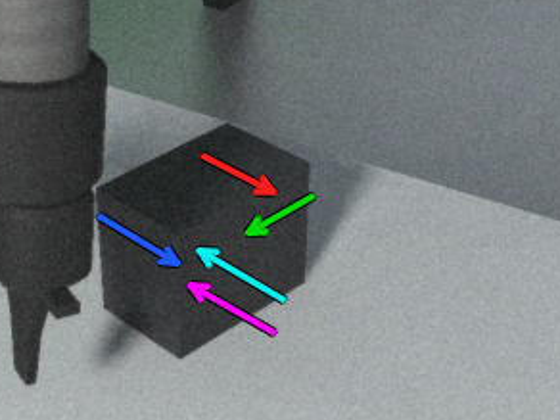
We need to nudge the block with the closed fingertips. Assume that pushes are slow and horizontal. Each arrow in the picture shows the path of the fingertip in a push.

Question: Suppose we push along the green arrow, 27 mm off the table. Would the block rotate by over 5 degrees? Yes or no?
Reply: No
